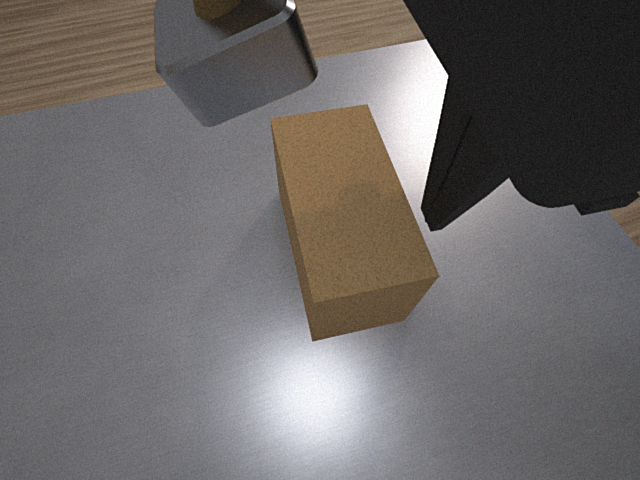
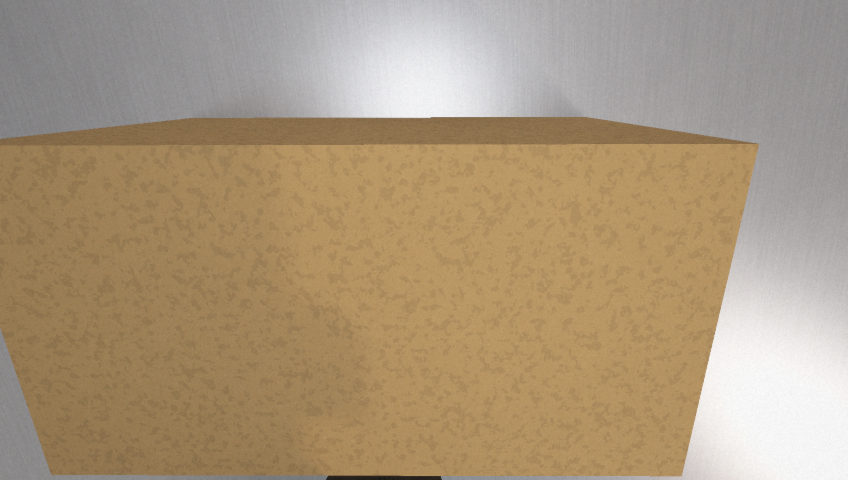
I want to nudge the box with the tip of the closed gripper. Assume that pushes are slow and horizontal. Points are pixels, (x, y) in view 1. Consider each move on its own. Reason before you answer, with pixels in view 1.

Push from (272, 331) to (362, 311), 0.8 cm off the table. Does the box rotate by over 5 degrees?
Center of mass: (339, 223)
Looking along the push, its line passes 4.3 cm right of the center of mass.
Pushing on the right turns it counterclockwise.
Answer: Yes.

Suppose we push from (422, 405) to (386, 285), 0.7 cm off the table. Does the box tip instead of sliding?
Center of mass: (339, 223)
The push is 0.7 cm up, and the edge of the base is 5.3 cm past the center of mass.
Tipping takes table friction over about 7.6, and most tables have less.
Answer: No

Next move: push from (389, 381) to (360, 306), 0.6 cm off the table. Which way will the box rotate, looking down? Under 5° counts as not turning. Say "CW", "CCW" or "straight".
Center of mass: (339, 223)
The line of the push goes through the center of mass.
That leaves almost no lever to turn it.
Answer: straight

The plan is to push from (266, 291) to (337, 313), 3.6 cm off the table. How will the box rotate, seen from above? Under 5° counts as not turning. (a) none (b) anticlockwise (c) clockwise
Center of mass: (339, 223)
Looking along the push, its line passes 5.0 cm right of the center of mass.
Pushing on the right turns it counterclockwise.
Answer: b
